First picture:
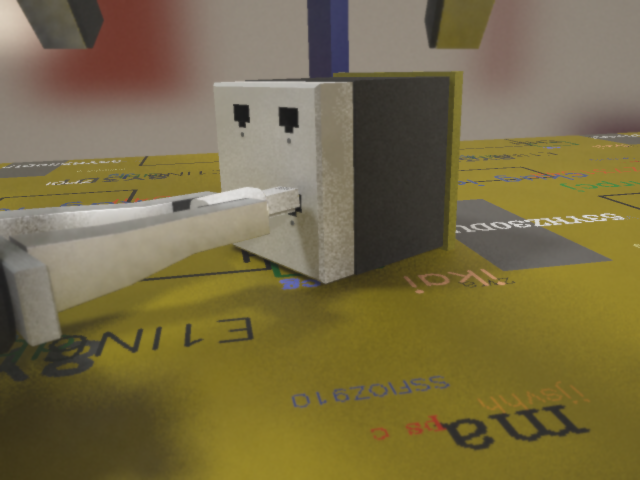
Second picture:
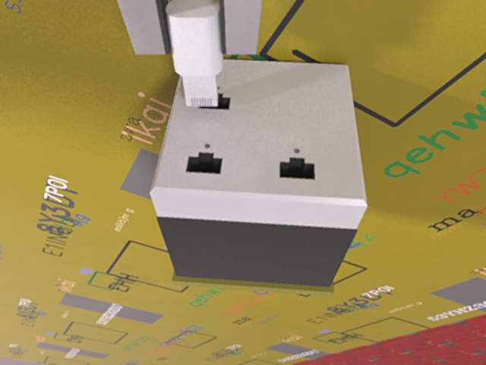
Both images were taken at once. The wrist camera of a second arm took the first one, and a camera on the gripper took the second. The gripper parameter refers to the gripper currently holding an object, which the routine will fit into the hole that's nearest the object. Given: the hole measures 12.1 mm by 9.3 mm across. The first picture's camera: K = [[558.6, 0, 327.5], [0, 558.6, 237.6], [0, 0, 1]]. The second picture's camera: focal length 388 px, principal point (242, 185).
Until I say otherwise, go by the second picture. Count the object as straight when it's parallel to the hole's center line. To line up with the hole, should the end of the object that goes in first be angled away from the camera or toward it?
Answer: away

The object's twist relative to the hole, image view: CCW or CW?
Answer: CCW

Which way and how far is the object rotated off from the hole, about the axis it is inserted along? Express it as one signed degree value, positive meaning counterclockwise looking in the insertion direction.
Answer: +4°

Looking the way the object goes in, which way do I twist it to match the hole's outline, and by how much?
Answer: Clockwise, 4°

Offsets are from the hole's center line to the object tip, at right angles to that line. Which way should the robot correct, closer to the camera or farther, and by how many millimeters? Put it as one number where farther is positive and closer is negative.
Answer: +2.5 mm

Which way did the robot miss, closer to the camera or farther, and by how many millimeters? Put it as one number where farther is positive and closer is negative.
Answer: -2.5 mm

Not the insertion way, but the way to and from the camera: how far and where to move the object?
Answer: 2.5 mm farther from the camera

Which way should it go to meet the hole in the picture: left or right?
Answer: Right

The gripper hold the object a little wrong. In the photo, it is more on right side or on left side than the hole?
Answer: Left side
